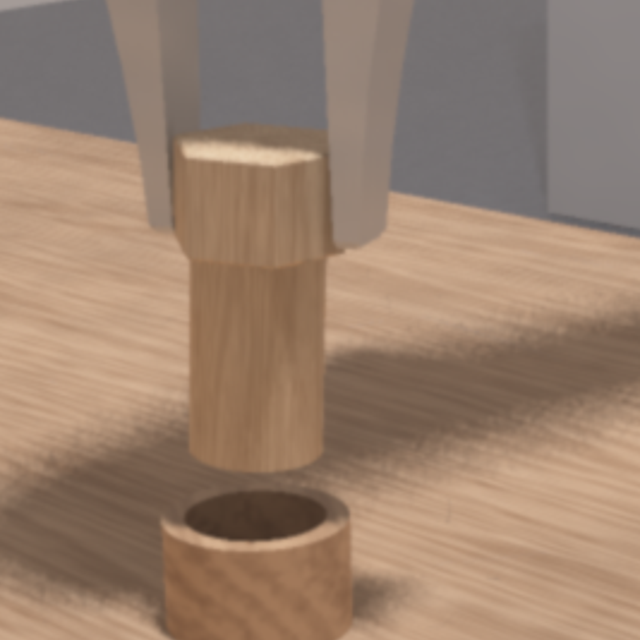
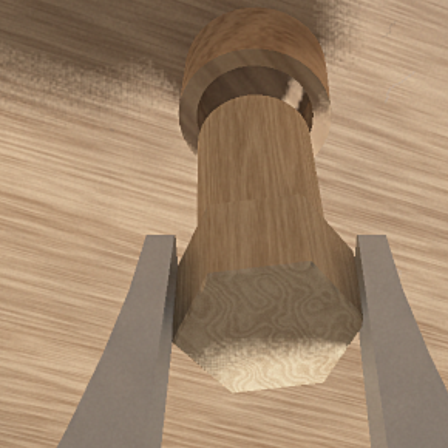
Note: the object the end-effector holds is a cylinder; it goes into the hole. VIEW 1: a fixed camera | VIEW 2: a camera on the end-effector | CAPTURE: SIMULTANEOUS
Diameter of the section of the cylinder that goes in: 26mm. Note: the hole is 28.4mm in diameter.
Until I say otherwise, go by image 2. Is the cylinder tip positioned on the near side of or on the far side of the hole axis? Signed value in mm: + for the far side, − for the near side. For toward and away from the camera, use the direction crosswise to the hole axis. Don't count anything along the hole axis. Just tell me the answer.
-1.2

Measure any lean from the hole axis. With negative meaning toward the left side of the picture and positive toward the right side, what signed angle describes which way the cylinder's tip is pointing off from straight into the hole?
-3°

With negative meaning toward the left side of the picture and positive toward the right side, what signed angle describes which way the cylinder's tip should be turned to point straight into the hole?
+3°
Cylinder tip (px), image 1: (255,448)
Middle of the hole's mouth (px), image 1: (255,515)
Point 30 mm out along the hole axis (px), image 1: (249,370)
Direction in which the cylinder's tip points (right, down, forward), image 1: [0.01, 0.95, 0.30]
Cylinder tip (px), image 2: (254,144)
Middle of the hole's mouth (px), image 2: (255,118)
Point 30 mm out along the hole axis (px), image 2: (253,190)
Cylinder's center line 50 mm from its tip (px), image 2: (265,290)
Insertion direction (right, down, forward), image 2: [0.00, -0.63, 0.78]
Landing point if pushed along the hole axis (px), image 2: (255,113)
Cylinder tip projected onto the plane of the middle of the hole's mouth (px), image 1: (258,513)

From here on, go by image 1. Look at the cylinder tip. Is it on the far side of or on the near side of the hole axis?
Far side

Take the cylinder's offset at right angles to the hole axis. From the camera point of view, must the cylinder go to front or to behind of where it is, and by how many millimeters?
To front, 1.0 mm

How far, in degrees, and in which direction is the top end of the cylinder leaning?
3° to the right

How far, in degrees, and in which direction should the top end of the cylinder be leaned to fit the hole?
3° to the left
